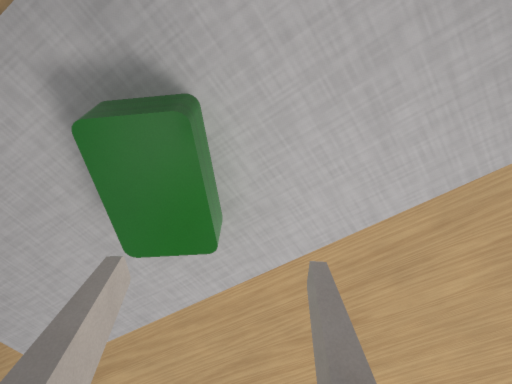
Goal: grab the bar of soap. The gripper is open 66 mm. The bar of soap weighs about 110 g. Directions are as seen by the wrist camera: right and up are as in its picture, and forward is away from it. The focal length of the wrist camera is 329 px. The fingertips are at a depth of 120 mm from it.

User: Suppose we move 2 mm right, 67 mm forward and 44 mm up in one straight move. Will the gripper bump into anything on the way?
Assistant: Yes.

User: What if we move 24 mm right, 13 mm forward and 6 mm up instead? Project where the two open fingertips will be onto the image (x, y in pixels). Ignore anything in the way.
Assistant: (198, 245) and (362, 249)
